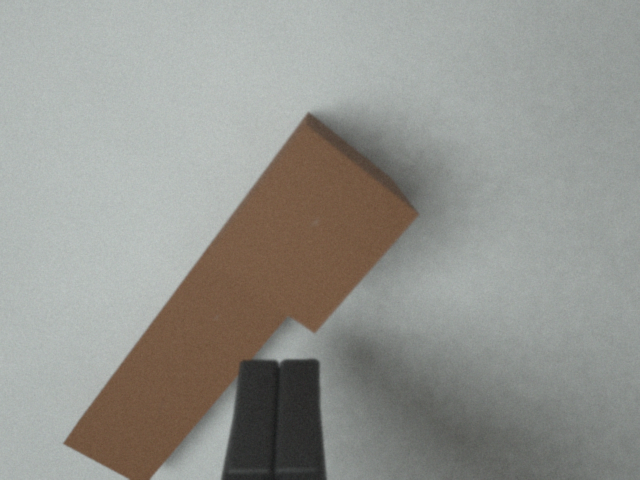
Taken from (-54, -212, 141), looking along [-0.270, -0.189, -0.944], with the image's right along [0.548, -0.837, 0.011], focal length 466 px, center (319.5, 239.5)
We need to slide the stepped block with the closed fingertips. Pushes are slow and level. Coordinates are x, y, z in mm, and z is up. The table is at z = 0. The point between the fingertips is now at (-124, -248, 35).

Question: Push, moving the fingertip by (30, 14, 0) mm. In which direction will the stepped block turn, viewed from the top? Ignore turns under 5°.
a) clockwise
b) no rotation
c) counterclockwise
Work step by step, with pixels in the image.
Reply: The push goes from (282, 383) to (296, 272).
In the image, it goes mostly up.
The center of mass is at (250, 283). Projected to the push's height, it's at (240, 317).
The push's line passes right of the center of mass.
Pushing up, right of the center of mass, turns it counterclockwise.
Answer: c

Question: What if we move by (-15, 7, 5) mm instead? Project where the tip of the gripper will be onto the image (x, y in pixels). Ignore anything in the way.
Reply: (227, 421)

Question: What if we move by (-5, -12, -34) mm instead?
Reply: (312, 347)

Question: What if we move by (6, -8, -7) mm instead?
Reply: (319, 365)

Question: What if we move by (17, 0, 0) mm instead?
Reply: (317, 336)

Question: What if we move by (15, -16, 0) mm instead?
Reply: (364, 370)
